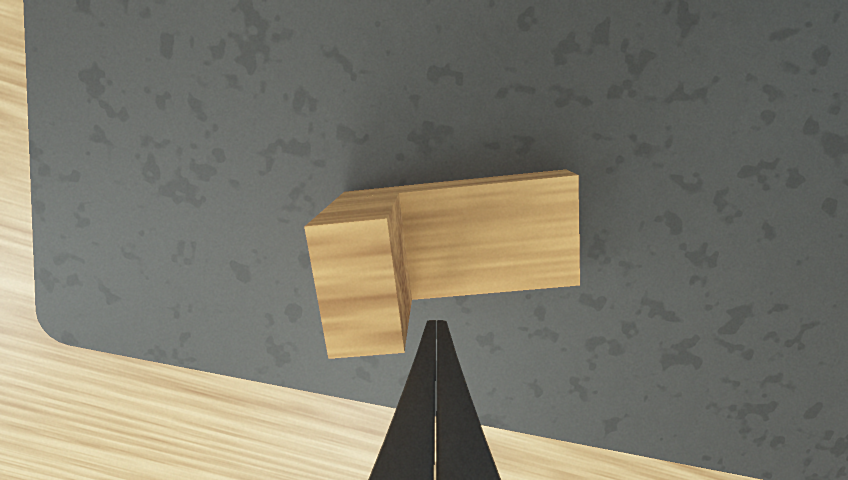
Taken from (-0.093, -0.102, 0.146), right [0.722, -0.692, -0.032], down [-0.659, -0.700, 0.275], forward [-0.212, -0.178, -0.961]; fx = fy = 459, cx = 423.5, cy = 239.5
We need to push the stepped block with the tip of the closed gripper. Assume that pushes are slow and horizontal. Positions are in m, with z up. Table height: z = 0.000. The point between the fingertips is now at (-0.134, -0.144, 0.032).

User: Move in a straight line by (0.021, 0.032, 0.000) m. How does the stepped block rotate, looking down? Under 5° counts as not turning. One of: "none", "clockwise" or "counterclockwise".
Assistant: none

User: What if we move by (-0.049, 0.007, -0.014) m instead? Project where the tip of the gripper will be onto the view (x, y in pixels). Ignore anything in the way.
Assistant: (311, 388)

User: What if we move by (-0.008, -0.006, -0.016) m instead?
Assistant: (432, 335)
